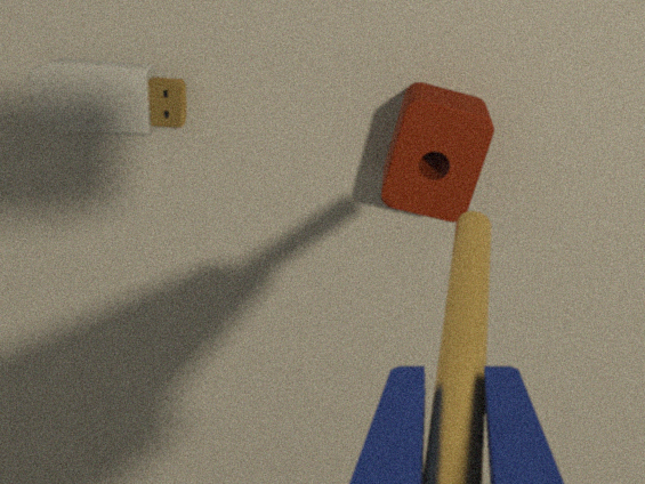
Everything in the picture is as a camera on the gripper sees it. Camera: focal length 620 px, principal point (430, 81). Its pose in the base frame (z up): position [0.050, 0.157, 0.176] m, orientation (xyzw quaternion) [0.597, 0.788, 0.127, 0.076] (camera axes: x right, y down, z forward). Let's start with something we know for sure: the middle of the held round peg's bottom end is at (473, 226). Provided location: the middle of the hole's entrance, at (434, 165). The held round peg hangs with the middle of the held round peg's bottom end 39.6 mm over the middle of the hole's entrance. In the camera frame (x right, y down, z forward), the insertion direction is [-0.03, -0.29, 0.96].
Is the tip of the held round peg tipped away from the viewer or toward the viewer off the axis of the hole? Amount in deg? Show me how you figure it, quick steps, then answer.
If it were straight, the held round peg would be seen about 31° from end-on
It's seen about 34° from end-on
Its rear end leans 34 - 31 = 3° away from the viewer, so its tip points toward the viewer
Answer: 3 deg toward
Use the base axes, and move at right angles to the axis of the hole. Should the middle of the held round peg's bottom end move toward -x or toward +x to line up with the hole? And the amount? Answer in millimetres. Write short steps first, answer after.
Move to the right ≈ -7.4 mm, along [-0.40, 0.92, 0.00]
Move away from the viewer ≈ 2.9 mm, along [0.92, 0.40, 0.00]
x: -7.4 × -0.4 + 2.9 × 0.92 = 5.6 mm
Answer: 5.6 mm +x
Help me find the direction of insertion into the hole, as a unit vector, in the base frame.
[0.00, 0.00, -1.00]
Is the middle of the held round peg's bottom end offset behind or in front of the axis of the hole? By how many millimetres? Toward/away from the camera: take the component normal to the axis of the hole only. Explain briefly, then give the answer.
Tip at (473, 226), hole at (434, 165)
Gap along the axis ≈ 39.6 mm
Pushed straight in, it lands at (459, 152)
Its miss has a component of 9.6 px toward the viewer
Scale that way ≈ 3.32 px/mm
Offset = 9.6 / 3.32 = 2.9 mm
Answer: 2.9 mm in front
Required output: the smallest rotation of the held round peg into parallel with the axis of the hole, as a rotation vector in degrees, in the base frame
[-7, -6, 0]
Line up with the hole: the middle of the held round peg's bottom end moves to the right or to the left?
left
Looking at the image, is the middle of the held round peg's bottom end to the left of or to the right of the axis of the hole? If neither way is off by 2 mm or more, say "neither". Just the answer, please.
right
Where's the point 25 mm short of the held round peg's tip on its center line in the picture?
(467, 306)
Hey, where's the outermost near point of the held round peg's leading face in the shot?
(471, 211)
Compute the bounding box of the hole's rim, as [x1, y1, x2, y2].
[418, 151, 450, 180]
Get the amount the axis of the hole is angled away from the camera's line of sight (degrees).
25
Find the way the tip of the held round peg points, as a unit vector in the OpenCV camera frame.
[0.11, -0.35, 0.93]
